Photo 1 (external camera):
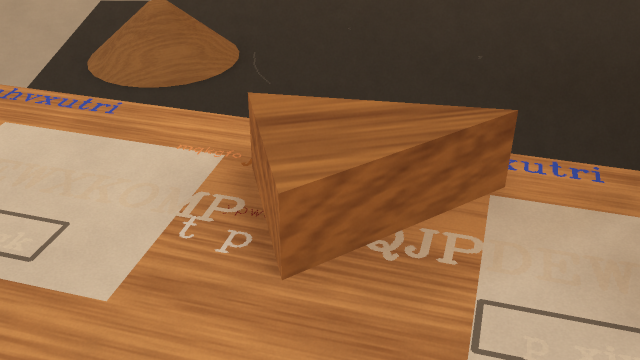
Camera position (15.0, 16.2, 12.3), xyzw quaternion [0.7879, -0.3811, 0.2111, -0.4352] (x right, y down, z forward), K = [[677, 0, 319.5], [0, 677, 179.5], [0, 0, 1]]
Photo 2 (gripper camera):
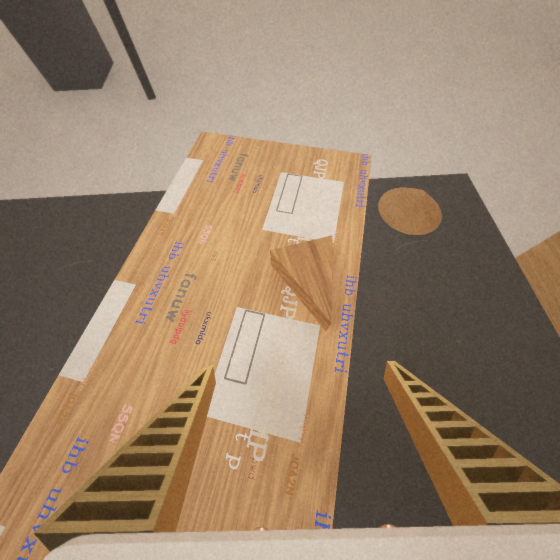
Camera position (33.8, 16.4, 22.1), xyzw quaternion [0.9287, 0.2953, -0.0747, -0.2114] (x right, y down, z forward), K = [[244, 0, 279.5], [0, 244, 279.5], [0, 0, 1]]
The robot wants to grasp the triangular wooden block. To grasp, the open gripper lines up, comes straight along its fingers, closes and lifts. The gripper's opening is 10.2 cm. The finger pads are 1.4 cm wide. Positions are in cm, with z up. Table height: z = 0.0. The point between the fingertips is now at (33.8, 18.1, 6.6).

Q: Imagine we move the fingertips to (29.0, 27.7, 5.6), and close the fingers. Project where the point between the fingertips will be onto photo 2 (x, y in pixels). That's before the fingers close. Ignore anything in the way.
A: (314, 236)

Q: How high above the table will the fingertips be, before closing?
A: 5.6 cm

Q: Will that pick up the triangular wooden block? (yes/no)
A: no

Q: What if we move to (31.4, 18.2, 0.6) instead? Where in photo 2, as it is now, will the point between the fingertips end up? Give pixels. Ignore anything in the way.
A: (272, 361)

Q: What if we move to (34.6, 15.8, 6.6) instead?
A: (289, 417)

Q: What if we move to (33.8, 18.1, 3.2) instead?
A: (297, 376)

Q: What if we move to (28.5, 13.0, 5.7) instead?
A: (180, 393)
